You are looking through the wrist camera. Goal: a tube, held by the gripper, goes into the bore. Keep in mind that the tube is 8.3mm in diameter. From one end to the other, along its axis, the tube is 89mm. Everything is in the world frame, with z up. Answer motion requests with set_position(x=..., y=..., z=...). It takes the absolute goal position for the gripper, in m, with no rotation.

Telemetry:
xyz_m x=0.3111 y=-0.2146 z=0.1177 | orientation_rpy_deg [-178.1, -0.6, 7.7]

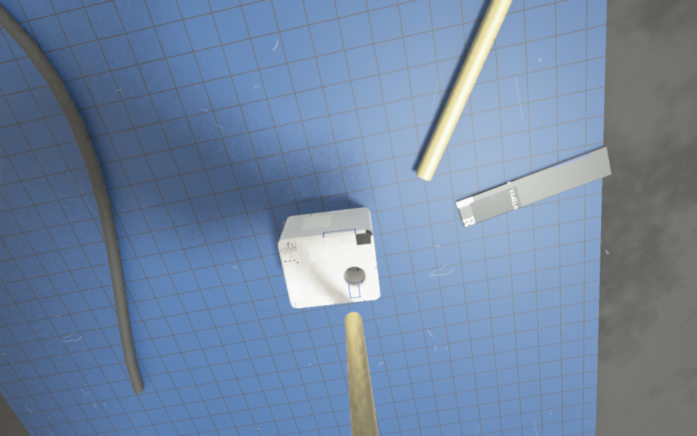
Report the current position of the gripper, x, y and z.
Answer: x=0.3111 y=-0.2146 z=0.1177
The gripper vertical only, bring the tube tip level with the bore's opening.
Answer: set_position(x=0.3111, y=-0.2146, z=0.1086)
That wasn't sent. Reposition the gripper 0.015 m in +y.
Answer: set_position(x=0.3111, y=-0.1996, z=0.1177)
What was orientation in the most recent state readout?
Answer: [-178.1, -0.6, 7.7]
